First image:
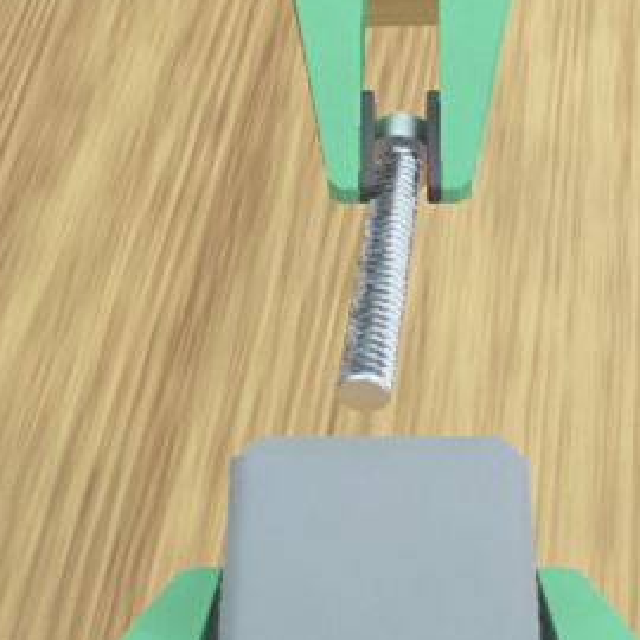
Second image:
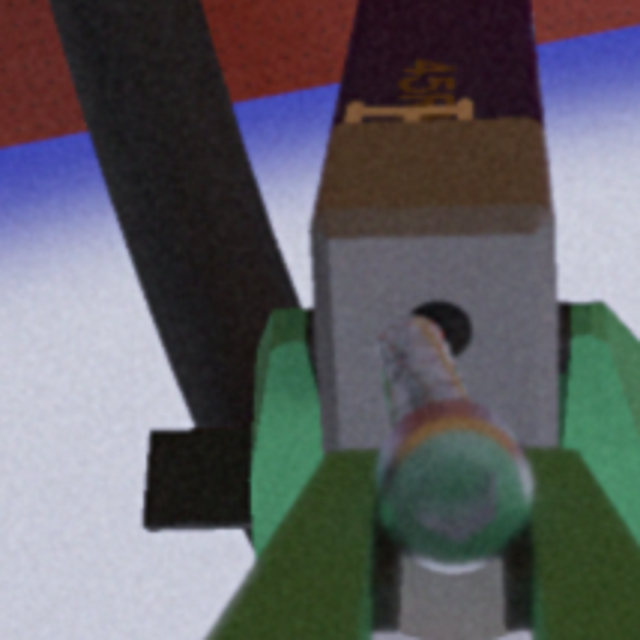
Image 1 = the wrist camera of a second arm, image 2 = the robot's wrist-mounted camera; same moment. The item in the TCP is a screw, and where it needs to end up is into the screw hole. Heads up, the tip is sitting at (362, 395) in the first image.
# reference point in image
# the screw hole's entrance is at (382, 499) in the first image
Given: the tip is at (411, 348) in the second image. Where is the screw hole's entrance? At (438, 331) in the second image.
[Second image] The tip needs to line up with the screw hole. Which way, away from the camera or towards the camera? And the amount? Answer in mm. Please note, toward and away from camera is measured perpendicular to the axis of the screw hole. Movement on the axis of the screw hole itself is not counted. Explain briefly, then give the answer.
The second image: tip at (411, 348), screw hole at (438, 331)
The first image: tip at (362, 395), screw hole at (382, 499)
Let g be the gap along the axis, d the offset away from the second image's camera, and s the offset to the right in the second image
s ≈ -2.4 mm
In the second image it looks 1.5 mm out along the axis: 0.52 g + 0.85 d + 0.01 s = 1.5
In the first image it looks 10.3 mm out along the axis: 0.97 g + 0.25 d + 0.02 s = 10.3
Solving: g = 12.1 mm, d = -5.6 mm
Answer: Away, 5.6 mm
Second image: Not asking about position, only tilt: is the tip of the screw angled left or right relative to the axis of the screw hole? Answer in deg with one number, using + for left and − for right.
5
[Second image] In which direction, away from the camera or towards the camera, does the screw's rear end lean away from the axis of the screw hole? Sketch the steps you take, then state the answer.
Tip at (411, 348)
30 mm back along its center line: (440, 441)
If it were straight, that would be at (394, 585)
The difference has a component of 127.5 px towards the camera
At about 12.24 px/mm, that's 127.5 / 12.24 = 10.4 mm
Its rear end leans asin(10.4 / 30) = 20° that way, so its tip points away from the camera
Answer: Towards
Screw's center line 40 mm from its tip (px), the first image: (401, 151)
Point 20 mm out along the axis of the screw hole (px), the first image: (381, 303)
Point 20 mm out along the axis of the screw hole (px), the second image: (433, 458)
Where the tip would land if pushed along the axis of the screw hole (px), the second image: (415, 278)
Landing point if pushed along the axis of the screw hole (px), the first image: (362, 514)
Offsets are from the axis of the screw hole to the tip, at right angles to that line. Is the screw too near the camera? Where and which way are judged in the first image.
No
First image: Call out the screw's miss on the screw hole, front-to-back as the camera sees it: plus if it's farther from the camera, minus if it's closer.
+5.8 mm
